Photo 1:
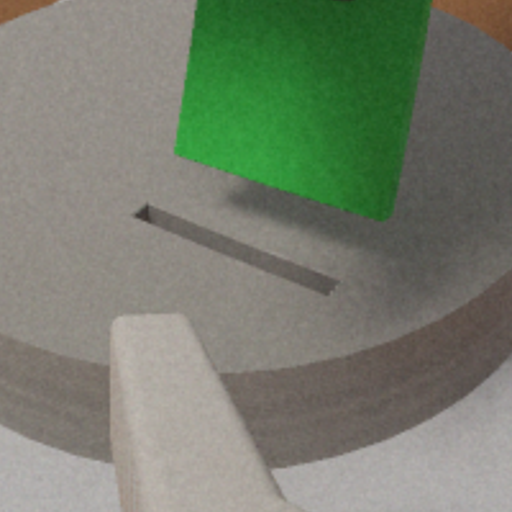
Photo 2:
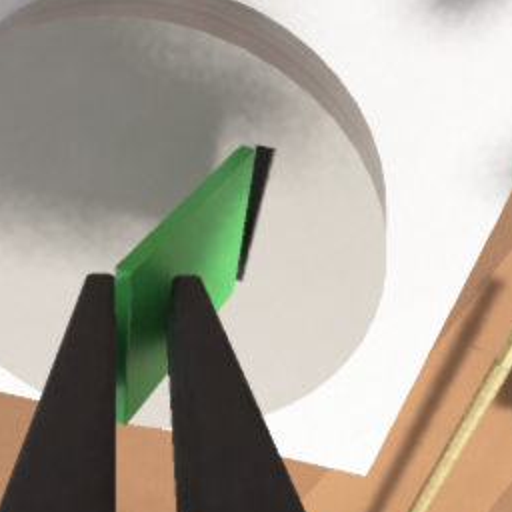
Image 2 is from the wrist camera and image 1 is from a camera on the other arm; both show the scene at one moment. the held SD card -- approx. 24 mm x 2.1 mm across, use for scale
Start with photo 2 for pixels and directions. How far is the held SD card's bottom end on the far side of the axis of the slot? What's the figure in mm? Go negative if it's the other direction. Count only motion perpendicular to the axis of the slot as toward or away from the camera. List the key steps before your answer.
Photo 2: leading end at [237, 223], slot at [248, 218]
Photo 1: leading end at [279, 186], slot at [233, 247]
Let g be the gap along the axis, d the offset away from photo 2's camera, and s the offset to the right in photo 2
s ≈ -1.4 mm
In photo 2 it looks 1.0 mm out along the axis: 0.55 g + 0.83 d + 0.01 s = 1.0
In photo 1 it looks 4.7 mm across the axis (right is positive): -0.82 d - 0.57 s = 4.7
Solving: g = 9.0 mm, d = -4.8 mm
=> -4.8
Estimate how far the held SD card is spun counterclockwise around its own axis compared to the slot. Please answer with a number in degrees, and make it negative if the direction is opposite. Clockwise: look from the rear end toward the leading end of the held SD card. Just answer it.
4
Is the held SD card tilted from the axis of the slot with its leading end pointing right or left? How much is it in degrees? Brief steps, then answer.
Leading end at [237, 223]
30 mm back along its center line: [129, 344]
If it were straight, that would be at [204, 368]
The difference has a component of 79.9 px left
At about 8.63 px/mm, that's 79.9 / 8.63 = 9.3 mm
Its rear end leans asin(9.3 / 30) = 18° that way, so its leading end points right
=> 18° right
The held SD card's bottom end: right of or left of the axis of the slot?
Left
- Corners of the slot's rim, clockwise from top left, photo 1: [132, 215], [148, 202], [341, 279], [327, 294]
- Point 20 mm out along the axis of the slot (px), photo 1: [230, 86]
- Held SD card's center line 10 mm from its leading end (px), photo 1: [295, 92]
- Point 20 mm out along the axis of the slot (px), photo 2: [231, 299]
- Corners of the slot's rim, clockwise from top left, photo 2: [256, 145], [275, 149], [241, 282], [225, 278]
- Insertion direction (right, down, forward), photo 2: [0.18, -0.69, 0.71]
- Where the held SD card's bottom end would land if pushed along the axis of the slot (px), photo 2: [245, 190]
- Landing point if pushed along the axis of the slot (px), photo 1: [279, 254]
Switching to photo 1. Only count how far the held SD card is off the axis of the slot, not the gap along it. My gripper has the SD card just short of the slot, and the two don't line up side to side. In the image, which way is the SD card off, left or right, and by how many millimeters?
Right, 4.7 mm
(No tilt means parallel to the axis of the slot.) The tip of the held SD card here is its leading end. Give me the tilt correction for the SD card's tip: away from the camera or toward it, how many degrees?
Away from the camera, 15°
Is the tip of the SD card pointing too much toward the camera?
Yes
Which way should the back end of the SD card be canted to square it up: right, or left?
It should be canted left.
